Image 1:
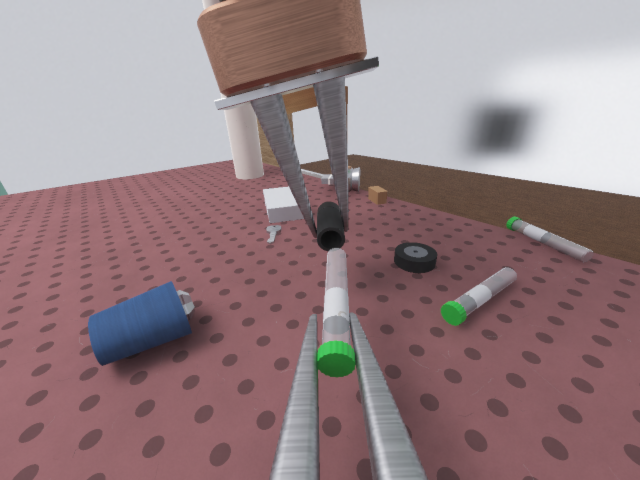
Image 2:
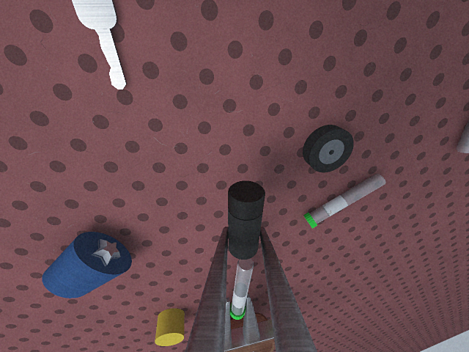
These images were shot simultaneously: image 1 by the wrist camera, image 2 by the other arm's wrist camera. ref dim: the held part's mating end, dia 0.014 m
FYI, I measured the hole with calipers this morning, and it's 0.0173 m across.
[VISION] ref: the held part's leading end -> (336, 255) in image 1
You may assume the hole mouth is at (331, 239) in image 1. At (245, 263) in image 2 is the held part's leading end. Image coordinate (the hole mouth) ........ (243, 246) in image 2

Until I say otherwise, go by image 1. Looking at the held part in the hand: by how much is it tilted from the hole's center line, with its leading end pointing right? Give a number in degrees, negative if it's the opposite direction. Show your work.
Leading end at (336, 255)
50 mm back along its center line: (336, 302)
If it were straight, that would be at (341, 301)
The difference has a component of 4.9 px left
At about 1.72 px/mm, that's 4.9 / 1.72 = 2.8 mm
Its rear end leans asin(2.8 / 50) = 3° that way, so its leading end points right
So: 3

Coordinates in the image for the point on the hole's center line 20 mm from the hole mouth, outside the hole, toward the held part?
(331, 252)

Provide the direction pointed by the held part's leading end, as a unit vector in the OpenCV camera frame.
[0.06, -0.50, 0.87]

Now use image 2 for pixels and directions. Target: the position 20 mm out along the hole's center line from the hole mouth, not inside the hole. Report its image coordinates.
(242, 261)

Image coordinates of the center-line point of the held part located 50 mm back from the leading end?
(240, 292)

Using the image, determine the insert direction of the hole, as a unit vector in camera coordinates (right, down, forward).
[0.02, -0.82, -0.57]

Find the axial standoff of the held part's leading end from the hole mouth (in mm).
23.6 mm

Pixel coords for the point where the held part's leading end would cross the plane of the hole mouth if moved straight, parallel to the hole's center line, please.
(247, 245)

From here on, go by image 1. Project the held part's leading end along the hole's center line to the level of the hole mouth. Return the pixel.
(335, 239)
